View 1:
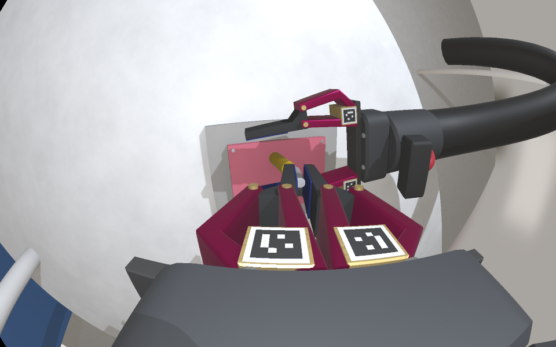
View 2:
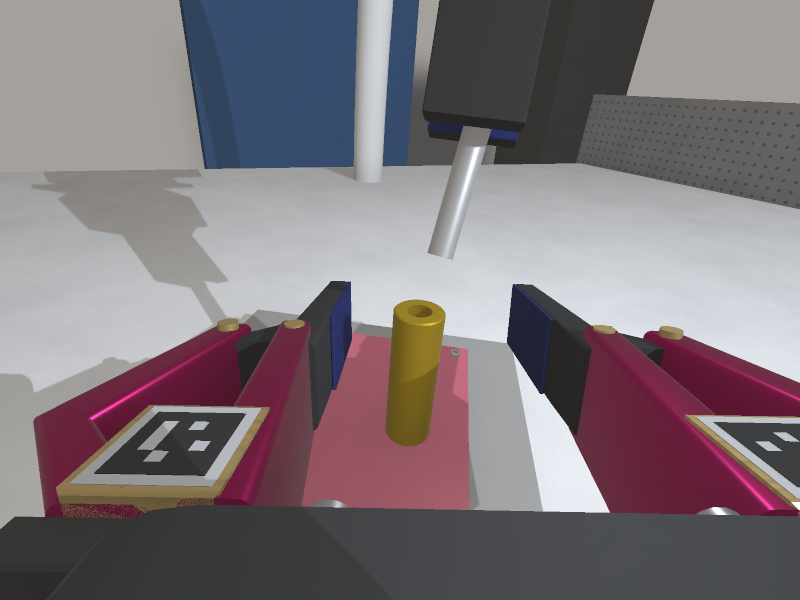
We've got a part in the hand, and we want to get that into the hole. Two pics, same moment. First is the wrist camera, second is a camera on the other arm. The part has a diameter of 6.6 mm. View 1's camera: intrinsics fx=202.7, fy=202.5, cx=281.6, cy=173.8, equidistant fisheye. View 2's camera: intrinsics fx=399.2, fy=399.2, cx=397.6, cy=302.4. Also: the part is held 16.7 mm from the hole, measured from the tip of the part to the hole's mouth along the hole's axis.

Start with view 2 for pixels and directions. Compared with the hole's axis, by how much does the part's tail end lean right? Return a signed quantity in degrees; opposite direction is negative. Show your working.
Leading end at (439, 256)
30 mm back along its center line: (474, 136)
If it were straight, that would be at (455, 128)
The difference has a component of 21.8 px right
At about 4.37 px/mm, that's 21.8 / 4.37 = 5.0 mm
Its tail end leans asin(5.0 / 30) = 10° that way, so its leading end points left
Final answer: 10

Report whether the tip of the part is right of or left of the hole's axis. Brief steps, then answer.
Leading end at (439, 256), hole at (419, 311)
Gap along the axis ≈ 16.7 mm
Pushed straight in, it lands at (432, 313)
Its miss has a component of 13.3 px right
Scale that way ≈ 3.66 px/mm
Offset = 13.3 / 3.66 = 3.6 mm
Final answer: Right

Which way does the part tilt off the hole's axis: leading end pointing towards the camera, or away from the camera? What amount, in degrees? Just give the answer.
Towards, 19°

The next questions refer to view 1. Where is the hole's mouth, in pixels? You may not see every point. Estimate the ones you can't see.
(288, 169)

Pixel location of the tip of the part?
(295, 170)

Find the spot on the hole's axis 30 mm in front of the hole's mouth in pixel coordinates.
(301, 179)

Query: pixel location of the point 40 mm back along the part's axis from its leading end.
(299, 180)

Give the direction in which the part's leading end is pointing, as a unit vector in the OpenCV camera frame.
[0.01, -0.19, 0.98]

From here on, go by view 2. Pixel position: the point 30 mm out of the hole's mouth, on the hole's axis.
(431, 201)

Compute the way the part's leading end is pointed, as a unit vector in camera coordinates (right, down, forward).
[-0.26, 0.95, 0.16]

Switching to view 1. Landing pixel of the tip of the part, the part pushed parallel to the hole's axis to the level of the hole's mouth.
(289, 165)
